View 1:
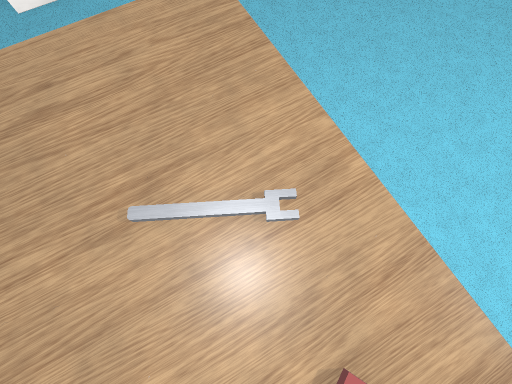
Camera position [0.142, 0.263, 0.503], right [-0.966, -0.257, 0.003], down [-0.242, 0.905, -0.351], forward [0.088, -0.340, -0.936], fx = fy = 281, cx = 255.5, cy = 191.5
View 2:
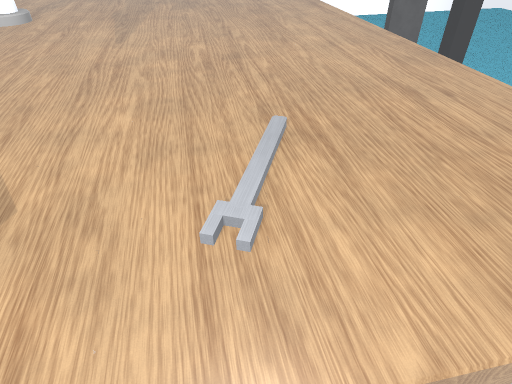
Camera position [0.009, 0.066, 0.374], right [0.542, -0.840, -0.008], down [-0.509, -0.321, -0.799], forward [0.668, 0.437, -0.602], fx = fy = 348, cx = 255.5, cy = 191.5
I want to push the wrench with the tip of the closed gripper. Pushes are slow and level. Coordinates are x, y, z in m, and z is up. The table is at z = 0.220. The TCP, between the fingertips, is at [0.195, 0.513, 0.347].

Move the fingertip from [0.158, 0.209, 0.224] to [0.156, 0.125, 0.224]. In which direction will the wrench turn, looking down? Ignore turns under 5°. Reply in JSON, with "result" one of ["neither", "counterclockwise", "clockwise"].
{"result": "counterclockwise"}
